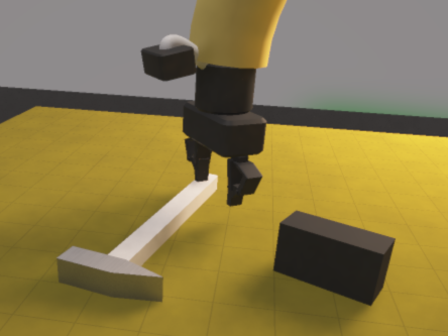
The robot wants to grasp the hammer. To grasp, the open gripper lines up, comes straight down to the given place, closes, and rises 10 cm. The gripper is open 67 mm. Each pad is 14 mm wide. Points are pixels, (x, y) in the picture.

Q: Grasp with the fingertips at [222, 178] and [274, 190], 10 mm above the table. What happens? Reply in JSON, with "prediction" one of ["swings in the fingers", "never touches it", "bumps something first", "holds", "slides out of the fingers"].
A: {"prediction": "never touches it"}
